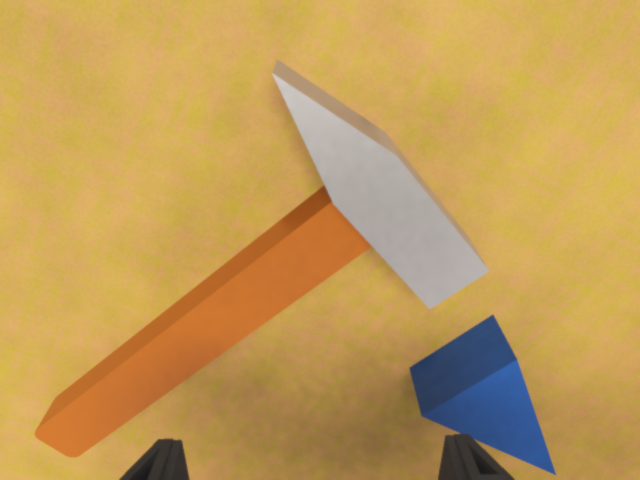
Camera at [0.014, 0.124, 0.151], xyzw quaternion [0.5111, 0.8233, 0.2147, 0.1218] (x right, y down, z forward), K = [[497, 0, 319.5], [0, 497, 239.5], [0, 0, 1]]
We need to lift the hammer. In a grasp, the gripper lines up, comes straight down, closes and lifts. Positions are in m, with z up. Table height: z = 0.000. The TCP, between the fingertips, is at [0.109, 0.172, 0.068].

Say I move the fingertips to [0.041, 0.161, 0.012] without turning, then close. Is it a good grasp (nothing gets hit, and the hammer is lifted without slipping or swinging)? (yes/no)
yes

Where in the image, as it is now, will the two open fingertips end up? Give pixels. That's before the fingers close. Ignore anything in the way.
[275, 134] and [496, 132]

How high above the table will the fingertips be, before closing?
0.012 m

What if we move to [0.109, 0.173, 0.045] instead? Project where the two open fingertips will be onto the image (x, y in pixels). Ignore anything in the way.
[210, 392] and [427, 389]

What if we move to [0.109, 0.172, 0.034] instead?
[210, 365] and [415, 362]

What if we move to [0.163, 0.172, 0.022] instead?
[165, 439] and [333, 436]

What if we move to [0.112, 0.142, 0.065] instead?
[68, 422] and [329, 418]
